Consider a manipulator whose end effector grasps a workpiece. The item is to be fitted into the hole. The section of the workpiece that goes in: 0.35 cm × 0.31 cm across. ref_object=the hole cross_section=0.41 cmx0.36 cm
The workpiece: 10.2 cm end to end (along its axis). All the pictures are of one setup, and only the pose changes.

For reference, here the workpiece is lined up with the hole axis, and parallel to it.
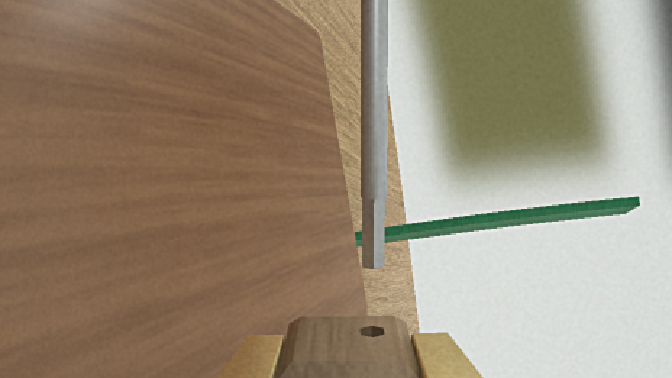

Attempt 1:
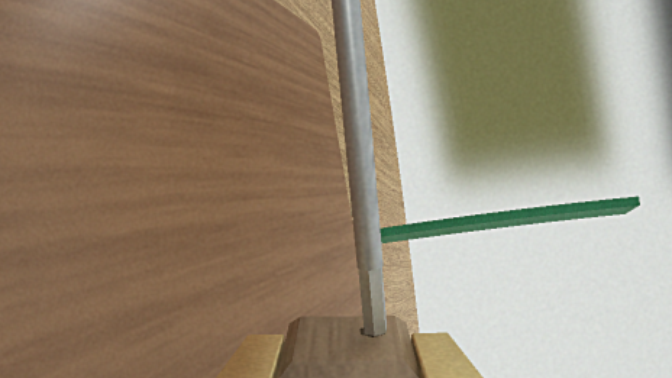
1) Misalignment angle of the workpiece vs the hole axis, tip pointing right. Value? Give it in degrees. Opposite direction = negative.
+5.1

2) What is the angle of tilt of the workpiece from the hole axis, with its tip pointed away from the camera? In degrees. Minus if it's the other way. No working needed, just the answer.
+0.6
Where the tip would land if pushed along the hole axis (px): [375, 338]
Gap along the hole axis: 1.0 mm

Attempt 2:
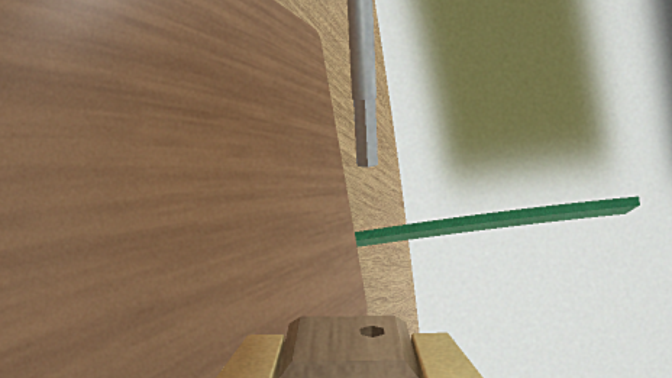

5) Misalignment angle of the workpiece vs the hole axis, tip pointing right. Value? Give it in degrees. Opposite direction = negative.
+2.5

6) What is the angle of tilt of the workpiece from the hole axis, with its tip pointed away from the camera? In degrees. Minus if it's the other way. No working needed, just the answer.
+4.8
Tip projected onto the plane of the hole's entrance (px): [366, 310]
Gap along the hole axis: 23.5 mm

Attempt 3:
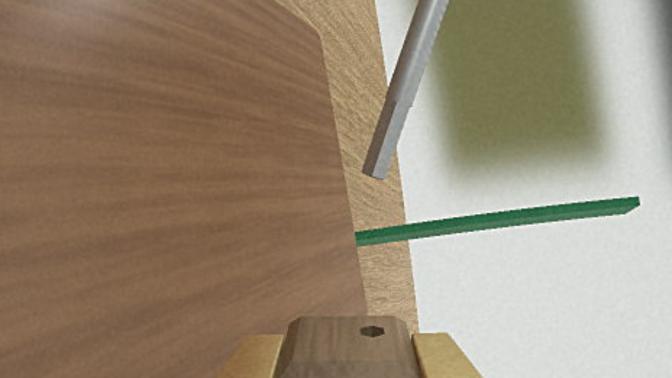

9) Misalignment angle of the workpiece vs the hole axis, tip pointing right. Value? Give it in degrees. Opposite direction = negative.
-17.8

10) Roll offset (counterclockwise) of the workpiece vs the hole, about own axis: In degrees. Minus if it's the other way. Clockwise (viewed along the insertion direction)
-10.5

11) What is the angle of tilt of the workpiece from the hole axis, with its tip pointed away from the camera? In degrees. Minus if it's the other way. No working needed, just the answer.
-1.1
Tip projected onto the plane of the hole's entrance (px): [371, 341]
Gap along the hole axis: 23.5 mm

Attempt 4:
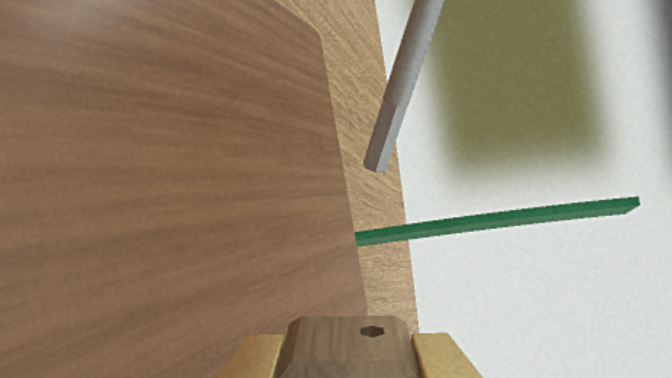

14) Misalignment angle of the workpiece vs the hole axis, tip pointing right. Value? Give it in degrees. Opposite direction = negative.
-16.2

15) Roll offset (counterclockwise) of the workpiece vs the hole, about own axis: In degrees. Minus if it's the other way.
+4.6

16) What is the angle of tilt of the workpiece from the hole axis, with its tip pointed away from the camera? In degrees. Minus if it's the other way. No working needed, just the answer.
+13.1
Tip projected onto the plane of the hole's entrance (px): [372, 323]
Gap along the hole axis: 23.7 mm

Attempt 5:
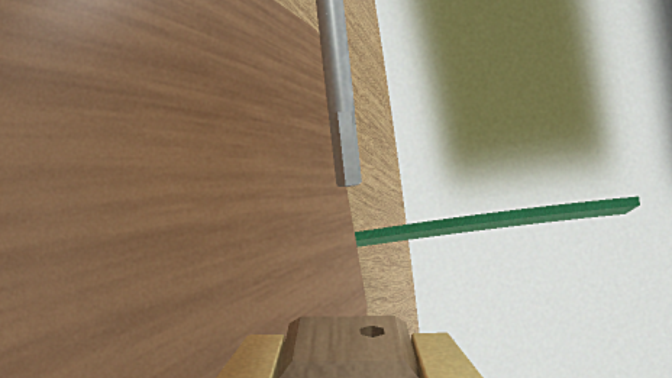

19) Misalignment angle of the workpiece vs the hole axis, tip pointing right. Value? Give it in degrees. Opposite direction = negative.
+5.7

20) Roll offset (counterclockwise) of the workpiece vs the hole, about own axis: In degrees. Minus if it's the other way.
-15.4

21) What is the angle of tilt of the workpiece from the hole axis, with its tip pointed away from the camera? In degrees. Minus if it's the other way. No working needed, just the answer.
-0.3
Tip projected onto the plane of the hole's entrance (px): [350, 331]
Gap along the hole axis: 21.8 mm

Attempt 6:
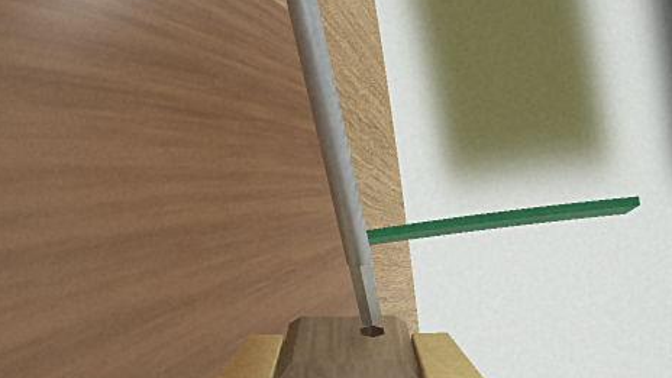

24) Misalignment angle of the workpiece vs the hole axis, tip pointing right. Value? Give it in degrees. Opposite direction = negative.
+10.9

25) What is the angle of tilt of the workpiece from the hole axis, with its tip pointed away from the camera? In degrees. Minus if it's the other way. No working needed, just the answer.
+8.0
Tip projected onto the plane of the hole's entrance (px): [372, 331]
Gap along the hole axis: 1.7 mm

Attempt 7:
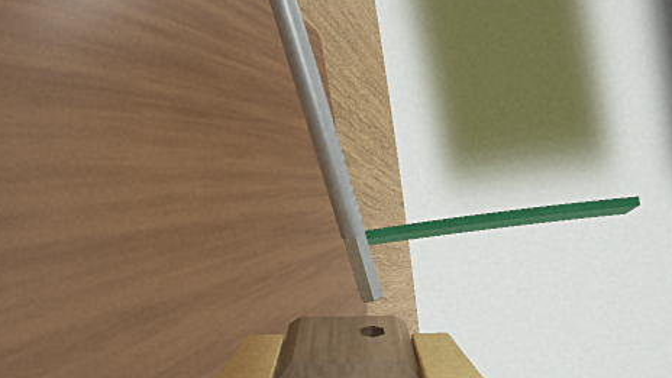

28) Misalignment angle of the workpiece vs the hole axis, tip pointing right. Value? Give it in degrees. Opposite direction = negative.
+15.8

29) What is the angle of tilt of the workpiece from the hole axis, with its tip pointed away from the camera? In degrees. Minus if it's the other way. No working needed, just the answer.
-0.3
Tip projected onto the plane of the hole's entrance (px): [372, 327]
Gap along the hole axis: 4.8 mm
